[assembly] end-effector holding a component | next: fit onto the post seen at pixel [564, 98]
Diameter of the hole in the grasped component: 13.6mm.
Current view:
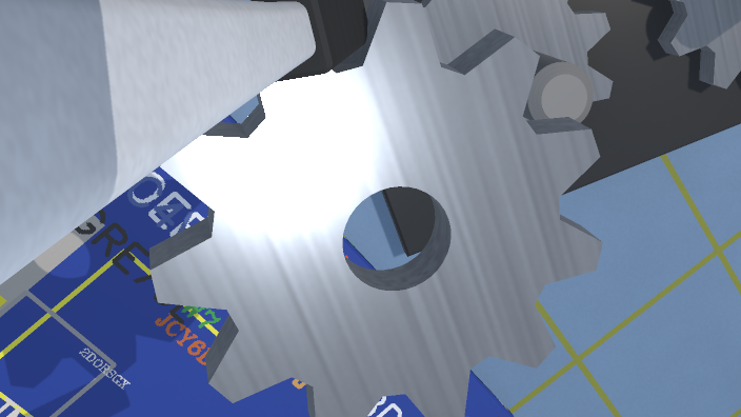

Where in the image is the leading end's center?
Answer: (384, 221)
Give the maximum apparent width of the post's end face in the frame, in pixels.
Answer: 50 px
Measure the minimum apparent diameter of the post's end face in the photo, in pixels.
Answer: 45 px
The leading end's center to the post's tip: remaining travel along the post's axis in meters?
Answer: 0.0458 m
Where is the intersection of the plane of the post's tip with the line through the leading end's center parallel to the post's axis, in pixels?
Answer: (337, 149)
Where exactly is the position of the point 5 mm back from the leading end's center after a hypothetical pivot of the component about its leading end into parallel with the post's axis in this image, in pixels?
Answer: (391, 232)
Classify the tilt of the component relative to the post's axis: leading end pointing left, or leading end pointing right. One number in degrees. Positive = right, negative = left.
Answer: -3
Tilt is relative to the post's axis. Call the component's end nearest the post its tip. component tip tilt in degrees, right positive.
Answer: -3
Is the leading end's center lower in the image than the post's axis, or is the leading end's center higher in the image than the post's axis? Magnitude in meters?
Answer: Lower, 0.0064 m
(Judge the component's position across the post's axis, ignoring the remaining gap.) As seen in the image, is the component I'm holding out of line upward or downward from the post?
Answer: downward
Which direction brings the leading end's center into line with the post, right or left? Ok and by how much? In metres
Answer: Right, 0.0419 m
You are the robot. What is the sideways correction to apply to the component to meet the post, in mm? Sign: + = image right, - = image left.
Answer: +41.9 mm
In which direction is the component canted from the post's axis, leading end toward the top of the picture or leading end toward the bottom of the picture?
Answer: Up
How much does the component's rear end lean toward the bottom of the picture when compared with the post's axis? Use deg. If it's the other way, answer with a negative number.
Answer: 3
